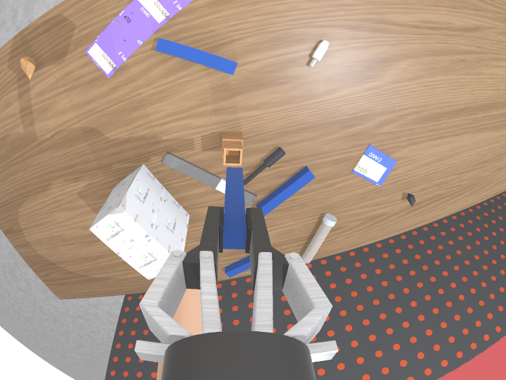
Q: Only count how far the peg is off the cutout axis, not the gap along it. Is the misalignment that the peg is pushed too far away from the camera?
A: No
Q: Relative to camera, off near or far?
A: Near
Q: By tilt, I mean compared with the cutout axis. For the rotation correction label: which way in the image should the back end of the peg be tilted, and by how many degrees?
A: Right, 2°
